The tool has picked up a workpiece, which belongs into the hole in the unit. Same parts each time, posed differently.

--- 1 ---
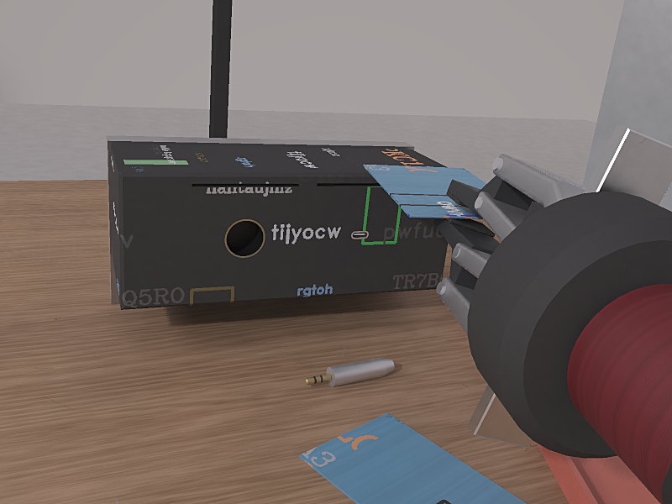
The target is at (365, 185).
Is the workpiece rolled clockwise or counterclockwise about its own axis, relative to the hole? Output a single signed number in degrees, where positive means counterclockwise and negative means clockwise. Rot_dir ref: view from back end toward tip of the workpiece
0.8
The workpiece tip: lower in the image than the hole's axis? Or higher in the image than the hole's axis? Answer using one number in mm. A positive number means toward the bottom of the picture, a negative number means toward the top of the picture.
-11.6
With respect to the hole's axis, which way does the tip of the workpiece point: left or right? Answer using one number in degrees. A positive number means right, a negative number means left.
10.1
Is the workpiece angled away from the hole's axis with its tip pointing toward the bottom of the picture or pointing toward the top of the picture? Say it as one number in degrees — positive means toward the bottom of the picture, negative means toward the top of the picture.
1.2
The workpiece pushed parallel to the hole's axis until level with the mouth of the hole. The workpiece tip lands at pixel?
(402, 160)
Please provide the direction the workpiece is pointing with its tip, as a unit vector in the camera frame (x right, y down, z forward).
[-0.18, -0.35, 0.92]

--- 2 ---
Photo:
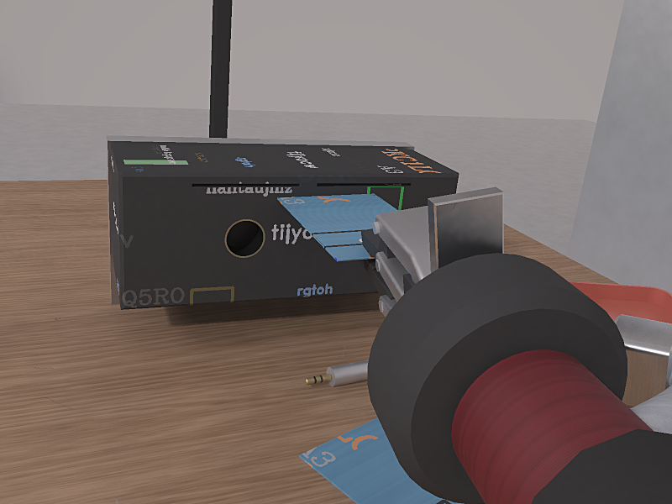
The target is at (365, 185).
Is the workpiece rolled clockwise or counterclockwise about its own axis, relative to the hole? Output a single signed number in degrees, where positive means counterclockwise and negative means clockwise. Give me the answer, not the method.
1.7
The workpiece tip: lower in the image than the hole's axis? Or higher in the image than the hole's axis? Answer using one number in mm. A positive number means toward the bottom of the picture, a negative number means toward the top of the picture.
3.8
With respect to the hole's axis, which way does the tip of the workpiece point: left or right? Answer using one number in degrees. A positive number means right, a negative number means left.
-0.5
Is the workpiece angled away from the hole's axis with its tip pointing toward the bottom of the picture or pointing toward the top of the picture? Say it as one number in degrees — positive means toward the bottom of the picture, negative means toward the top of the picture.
-0.2
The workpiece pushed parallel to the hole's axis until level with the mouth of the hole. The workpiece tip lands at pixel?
(326, 196)
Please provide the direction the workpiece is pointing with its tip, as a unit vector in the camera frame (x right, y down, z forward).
[-0.35, -0.36, 0.86]

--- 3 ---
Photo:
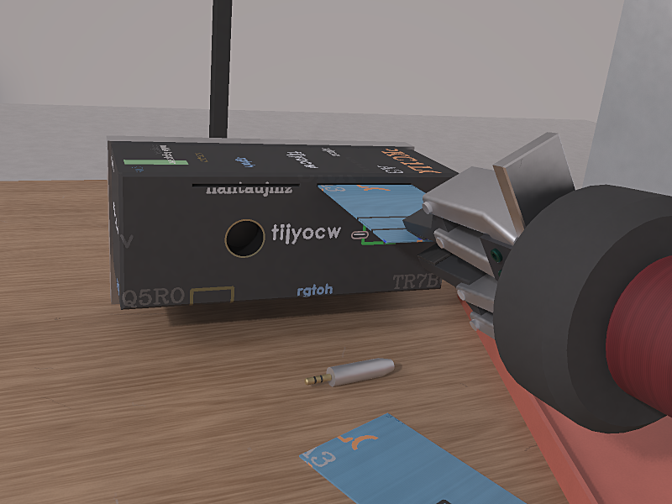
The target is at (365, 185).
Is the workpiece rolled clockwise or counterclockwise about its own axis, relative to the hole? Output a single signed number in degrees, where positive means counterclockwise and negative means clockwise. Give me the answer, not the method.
0.0
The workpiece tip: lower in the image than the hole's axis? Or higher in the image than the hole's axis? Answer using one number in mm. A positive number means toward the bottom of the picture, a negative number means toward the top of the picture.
0.1
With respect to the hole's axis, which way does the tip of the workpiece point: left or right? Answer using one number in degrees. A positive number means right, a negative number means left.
-0.1
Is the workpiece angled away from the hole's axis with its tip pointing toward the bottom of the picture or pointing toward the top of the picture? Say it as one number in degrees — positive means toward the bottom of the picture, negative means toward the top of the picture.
0.2
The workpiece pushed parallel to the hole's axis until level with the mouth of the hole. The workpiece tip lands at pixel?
(365, 185)
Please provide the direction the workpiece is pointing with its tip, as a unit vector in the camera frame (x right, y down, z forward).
[-0.35, -0.35, 0.87]
